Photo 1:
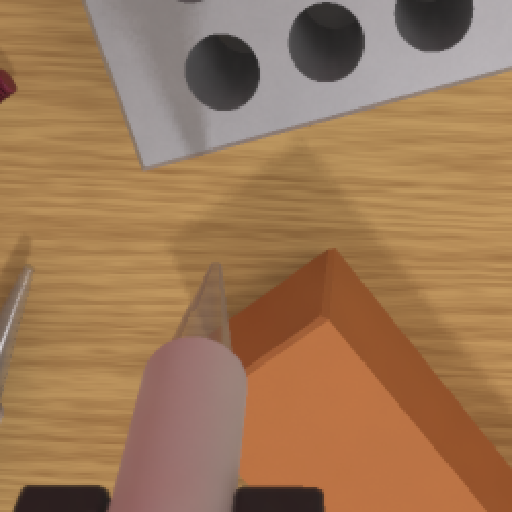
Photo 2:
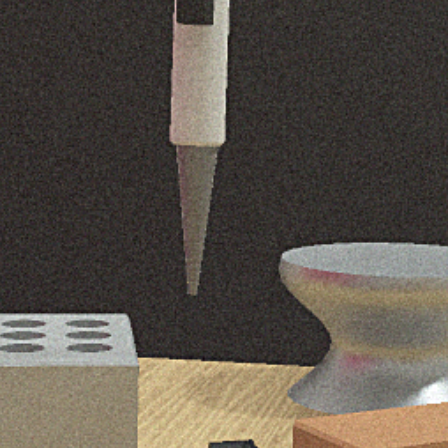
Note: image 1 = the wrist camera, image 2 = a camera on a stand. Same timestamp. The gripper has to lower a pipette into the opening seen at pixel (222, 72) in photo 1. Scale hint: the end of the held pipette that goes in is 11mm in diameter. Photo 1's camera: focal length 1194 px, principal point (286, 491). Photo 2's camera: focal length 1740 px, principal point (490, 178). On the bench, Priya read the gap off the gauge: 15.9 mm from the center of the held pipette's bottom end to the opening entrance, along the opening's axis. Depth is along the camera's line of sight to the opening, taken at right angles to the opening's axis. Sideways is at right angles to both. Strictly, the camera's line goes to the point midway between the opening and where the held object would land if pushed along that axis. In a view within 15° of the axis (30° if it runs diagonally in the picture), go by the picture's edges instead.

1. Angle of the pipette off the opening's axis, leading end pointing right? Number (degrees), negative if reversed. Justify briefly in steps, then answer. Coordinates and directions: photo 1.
Leading end at (215, 268)
50 mm back along its center line: (189, 417)
If it were straight, that would be at (170, 418)
The difference has a component of 17.5 px right
At about 7.72 px/mm, that's 17.5 / 7.72 = 2.3 mm
Its back end leans asin(2.3 / 50) = 3° that way, so its leading end points left
Answer: -3
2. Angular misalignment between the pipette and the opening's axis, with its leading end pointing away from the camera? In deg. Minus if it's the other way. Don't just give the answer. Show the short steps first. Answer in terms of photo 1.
If it were straight, the pipette would be seen about 24° from end-on
It's seen about 23° from end-on
Its back end leans 24 - 23 = 1° toward the camera, so its leading end points away from the camera
Answer: 1
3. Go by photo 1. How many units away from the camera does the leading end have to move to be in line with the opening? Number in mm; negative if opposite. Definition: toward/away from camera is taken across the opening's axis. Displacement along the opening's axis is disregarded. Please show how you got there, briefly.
Photo 1: leading end at (215, 268), opening at (222, 72)
Photo 2: leading end at (192, 293), opening at (89, 347)
Let g be the gap along the axis, d the offset away from photo 1's camera, and s the offset to the right in photo 1
s ≈ 9.7 mm
In photo 1 it looks 28.1 mm out along the axis: 0.27 g + 0.96 d - 0.08 s = 28.1
In photo 2 it looks 14.2 mm out along the axis: 0.98 g - 0.12 d + 0.16 s = 14.2
Solving: g = 16.0 mm, d = 25.6 mm
Answer: -25.6
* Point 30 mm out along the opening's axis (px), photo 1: (198, 126)
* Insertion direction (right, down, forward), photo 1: [0.07, -0.55, 0.83]
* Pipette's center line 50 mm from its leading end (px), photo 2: (198, 105)
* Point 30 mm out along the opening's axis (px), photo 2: (91, 236)
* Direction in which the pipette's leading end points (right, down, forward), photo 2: [-0.04, 1.00, 0.05]
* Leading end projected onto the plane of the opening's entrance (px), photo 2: (190, 352)
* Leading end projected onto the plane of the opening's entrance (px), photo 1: (226, 233)
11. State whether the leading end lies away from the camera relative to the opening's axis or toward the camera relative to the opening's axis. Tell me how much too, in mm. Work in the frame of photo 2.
Toward, 6.6 mm
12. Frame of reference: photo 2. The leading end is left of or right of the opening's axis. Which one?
Right
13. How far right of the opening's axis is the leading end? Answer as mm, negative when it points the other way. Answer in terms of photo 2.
26.7
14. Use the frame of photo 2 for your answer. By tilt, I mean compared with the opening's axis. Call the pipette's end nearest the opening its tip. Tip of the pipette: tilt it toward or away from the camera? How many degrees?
Away, 3°
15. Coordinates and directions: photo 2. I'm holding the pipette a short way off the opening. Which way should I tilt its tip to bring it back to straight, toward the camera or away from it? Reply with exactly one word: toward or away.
away
